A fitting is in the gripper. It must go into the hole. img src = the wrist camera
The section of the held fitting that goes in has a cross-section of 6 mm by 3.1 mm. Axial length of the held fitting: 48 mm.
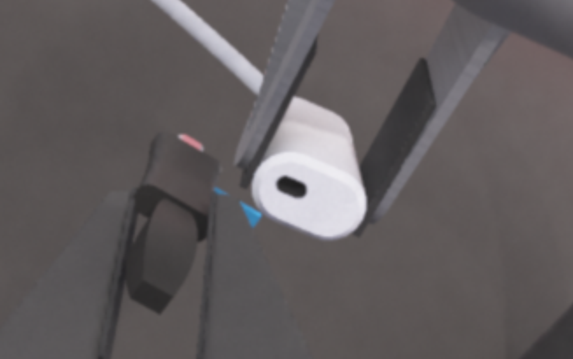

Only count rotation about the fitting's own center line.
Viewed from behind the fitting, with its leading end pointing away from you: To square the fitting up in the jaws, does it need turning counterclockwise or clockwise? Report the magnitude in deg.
counterclockwise, 30°
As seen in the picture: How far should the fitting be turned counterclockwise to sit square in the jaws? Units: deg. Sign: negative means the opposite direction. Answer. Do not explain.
30
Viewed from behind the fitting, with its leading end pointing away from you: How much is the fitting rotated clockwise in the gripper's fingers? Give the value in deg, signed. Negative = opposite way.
30
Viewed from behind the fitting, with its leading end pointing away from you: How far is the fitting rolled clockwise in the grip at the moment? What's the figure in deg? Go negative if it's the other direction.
30
